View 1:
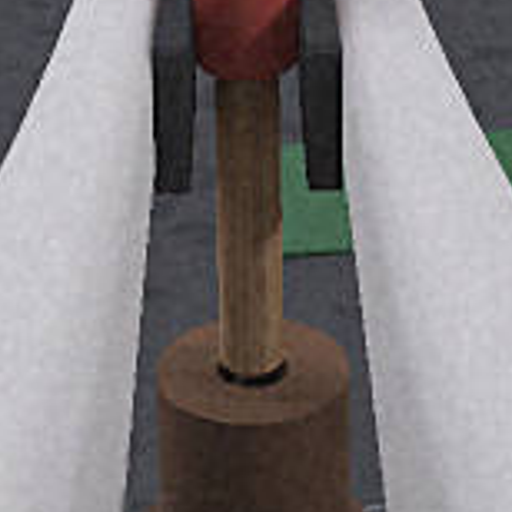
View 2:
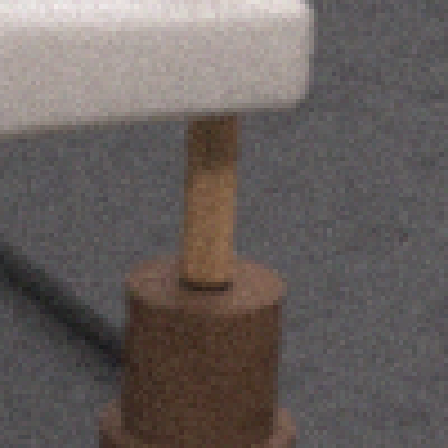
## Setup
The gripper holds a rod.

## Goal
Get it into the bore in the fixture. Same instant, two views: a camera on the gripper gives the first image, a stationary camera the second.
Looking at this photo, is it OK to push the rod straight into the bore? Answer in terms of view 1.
Yes. It's lined up and straight, so push it straight in.

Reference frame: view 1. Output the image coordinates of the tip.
(252, 366)

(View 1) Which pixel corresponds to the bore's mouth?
(252, 367)

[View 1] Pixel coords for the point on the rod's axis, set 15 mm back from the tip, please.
(249, 187)

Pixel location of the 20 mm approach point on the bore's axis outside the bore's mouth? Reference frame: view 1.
(248, 127)

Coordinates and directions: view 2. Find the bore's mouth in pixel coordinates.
(205, 282)

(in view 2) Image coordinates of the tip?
(204, 281)

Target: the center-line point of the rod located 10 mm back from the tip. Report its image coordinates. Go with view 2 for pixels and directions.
(210, 184)

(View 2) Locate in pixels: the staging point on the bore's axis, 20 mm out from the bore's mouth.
(216, 86)

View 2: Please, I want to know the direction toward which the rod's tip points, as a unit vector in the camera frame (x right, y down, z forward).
[-0.04, 0.92, 0.38]

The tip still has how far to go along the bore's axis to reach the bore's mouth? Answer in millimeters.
0.1 mm

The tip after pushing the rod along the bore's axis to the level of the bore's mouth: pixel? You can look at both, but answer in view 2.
(204, 282)

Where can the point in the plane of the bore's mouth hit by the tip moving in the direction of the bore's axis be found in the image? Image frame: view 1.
(252, 368)
